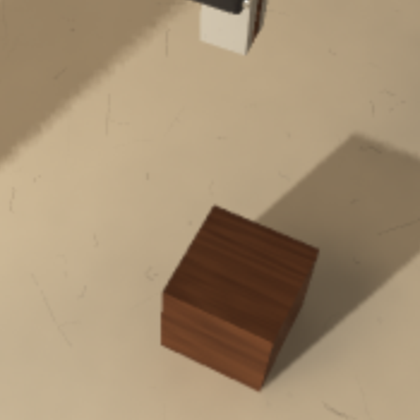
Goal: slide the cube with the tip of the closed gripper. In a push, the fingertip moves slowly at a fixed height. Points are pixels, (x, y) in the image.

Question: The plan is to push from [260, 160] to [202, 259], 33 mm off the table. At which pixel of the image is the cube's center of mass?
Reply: [236, 299]

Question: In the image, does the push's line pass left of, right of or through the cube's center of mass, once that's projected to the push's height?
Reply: Left of it

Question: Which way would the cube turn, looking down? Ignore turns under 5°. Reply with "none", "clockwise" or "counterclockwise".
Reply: counterclockwise
